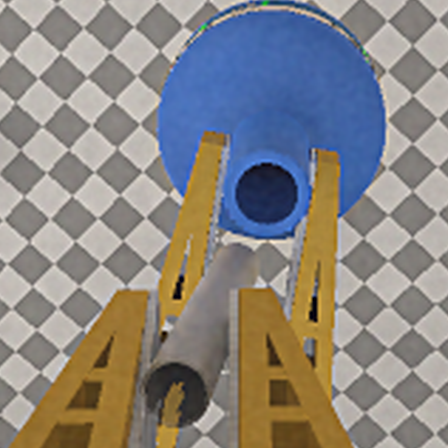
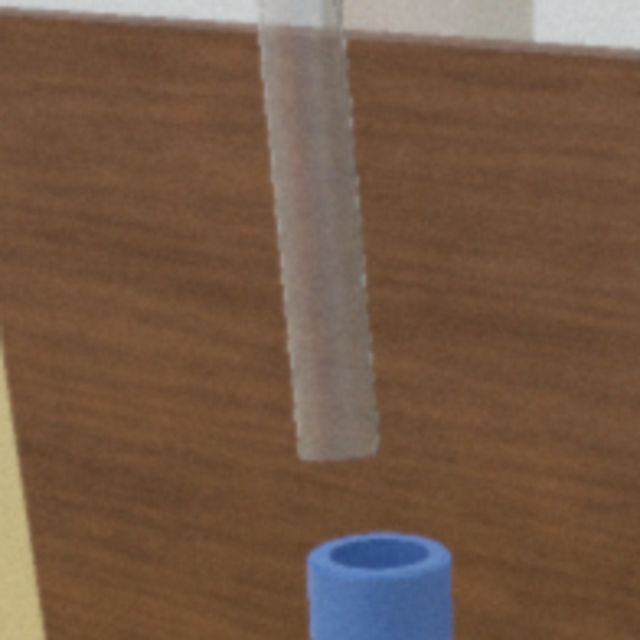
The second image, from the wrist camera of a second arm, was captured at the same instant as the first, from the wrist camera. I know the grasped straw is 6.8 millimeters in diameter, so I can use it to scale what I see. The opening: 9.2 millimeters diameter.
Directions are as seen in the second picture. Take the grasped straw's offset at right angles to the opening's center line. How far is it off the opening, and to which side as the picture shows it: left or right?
3.2 mm to the left
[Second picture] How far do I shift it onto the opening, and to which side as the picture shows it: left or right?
3.2 mm to the right
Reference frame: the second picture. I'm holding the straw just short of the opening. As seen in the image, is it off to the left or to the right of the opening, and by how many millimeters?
To the left, 3.2 mm
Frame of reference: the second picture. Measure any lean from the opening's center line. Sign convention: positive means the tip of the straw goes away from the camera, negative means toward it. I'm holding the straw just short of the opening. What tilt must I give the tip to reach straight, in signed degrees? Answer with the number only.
6.6
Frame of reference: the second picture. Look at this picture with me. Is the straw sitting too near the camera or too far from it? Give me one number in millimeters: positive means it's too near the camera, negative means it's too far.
+8.2 mm
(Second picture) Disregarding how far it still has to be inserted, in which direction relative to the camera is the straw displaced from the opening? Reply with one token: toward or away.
toward
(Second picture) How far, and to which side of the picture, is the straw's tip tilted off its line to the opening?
3.2° to the right
